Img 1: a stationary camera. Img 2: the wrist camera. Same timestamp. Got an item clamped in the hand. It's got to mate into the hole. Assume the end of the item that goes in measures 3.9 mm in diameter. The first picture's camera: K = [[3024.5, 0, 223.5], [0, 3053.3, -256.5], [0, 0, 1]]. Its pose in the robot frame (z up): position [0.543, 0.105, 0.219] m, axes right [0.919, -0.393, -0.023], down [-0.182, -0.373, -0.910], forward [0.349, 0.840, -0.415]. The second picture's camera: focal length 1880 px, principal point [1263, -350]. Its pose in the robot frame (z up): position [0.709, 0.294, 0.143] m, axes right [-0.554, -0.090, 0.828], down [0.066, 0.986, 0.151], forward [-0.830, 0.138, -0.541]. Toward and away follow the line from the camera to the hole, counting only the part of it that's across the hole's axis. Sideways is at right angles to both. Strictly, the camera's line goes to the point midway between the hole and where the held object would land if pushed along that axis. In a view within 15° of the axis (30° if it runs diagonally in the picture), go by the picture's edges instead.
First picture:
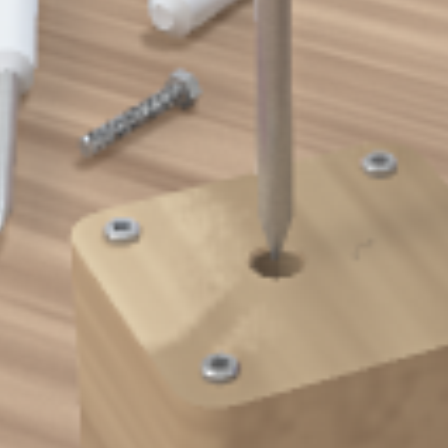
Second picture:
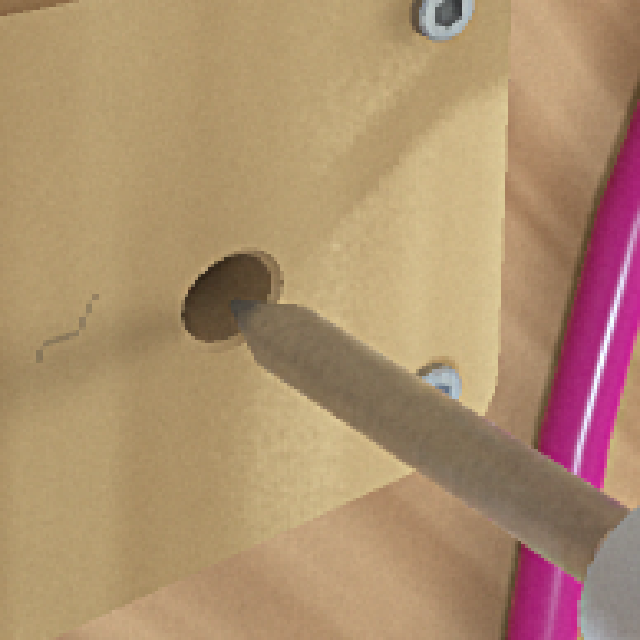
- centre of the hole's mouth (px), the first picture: [277, 261]
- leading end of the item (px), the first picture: [275, 259]
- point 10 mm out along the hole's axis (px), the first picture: [275, 181]
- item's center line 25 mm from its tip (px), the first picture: [273, 55]
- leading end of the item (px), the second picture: [233, 303]
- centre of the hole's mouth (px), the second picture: [231, 300]
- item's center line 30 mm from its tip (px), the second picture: [534, 498]
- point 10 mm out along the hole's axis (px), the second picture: [322, 359]
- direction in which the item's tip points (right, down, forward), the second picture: [-0.82, -0.15, 0.55]
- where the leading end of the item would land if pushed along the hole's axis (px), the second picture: [232, 302]
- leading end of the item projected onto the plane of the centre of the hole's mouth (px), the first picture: [276, 260]
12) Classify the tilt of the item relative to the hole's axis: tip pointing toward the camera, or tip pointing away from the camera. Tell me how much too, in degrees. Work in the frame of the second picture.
0°
